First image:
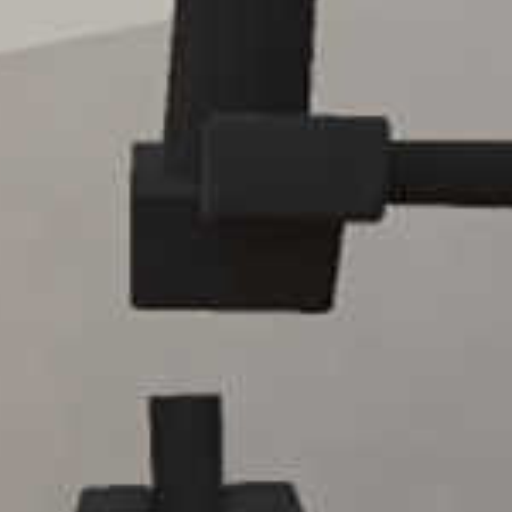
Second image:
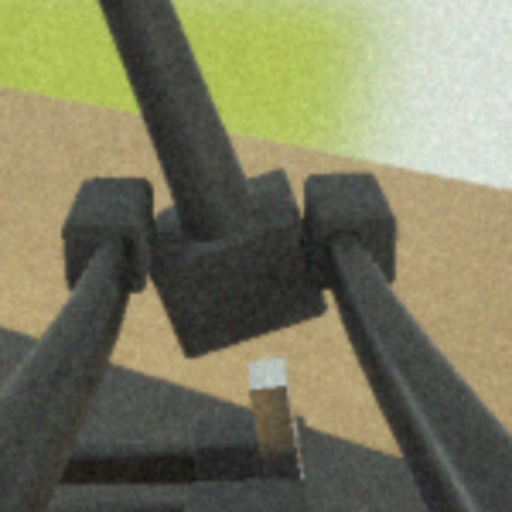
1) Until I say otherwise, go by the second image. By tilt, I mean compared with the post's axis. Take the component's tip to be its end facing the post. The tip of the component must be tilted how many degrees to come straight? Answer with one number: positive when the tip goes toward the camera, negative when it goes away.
+2.9°
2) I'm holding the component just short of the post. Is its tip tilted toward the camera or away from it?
Away from the camera.
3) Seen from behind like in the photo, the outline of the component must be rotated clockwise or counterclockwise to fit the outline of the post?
clockwise
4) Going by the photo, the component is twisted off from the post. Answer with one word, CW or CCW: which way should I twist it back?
CW
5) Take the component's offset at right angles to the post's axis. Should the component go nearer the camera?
No
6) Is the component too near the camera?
Yes
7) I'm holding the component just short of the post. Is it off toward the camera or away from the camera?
It's off toward the camera.
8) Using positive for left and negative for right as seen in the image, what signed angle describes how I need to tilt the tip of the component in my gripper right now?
10.9°
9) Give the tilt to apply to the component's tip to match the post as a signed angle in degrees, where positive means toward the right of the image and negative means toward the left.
-10.9°
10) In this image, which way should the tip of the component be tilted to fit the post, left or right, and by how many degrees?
Left, 10.9 degrees
